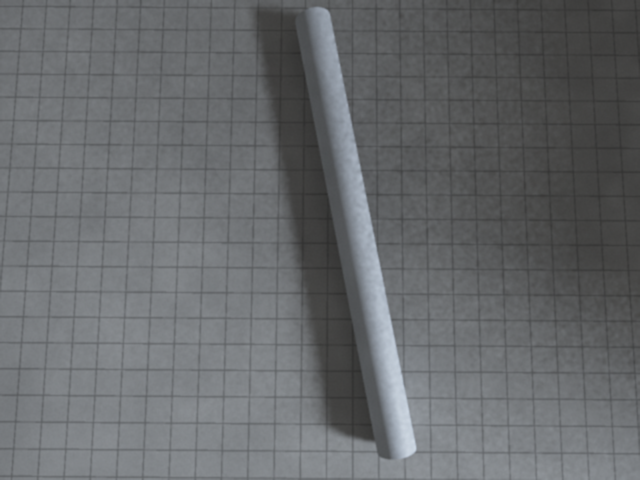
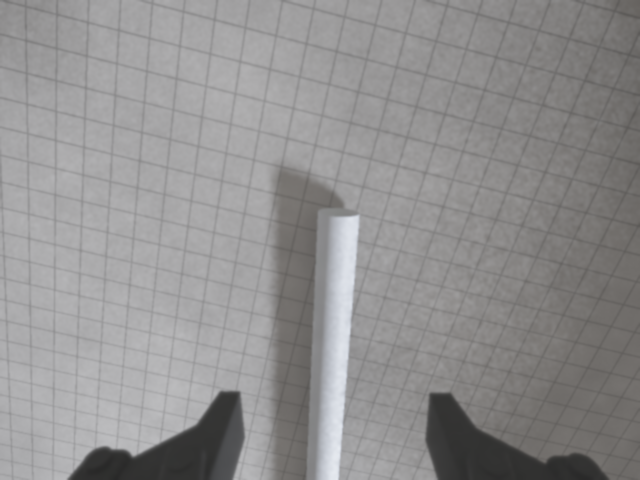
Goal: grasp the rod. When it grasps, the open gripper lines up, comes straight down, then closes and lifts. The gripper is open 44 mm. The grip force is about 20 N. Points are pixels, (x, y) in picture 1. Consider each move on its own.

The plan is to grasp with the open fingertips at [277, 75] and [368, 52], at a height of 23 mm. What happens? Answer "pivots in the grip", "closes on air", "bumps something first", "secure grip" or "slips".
closes on air

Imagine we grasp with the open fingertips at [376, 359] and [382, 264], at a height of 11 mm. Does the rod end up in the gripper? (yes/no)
no

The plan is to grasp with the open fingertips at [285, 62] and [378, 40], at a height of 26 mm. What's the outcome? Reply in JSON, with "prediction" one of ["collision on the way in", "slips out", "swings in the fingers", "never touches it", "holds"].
{"prediction": "never touches it"}
